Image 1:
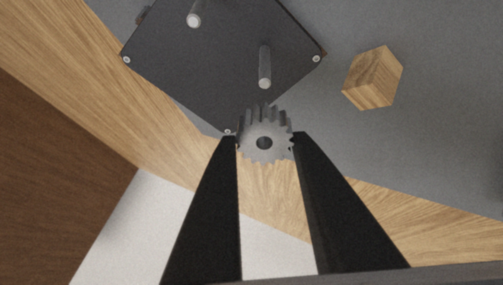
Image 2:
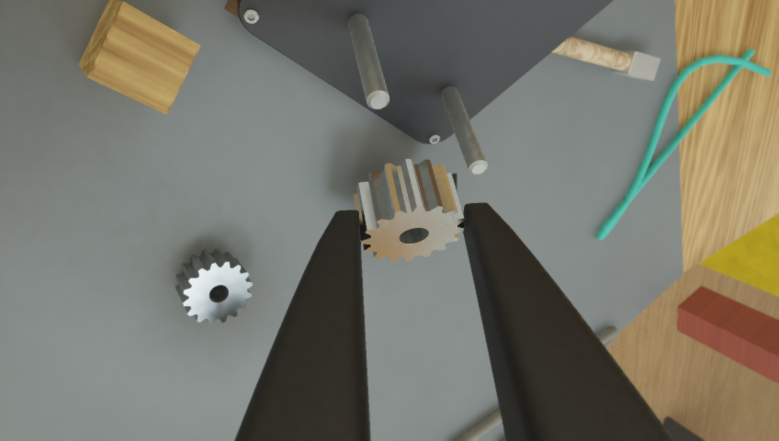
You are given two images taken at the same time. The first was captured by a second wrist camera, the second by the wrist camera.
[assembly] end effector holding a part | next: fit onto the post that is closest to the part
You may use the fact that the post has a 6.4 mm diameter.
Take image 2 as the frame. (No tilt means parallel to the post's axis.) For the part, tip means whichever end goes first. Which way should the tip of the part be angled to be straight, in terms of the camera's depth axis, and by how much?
Away from the camera, 7°

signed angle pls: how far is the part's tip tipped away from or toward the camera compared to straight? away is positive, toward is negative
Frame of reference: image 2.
-7°
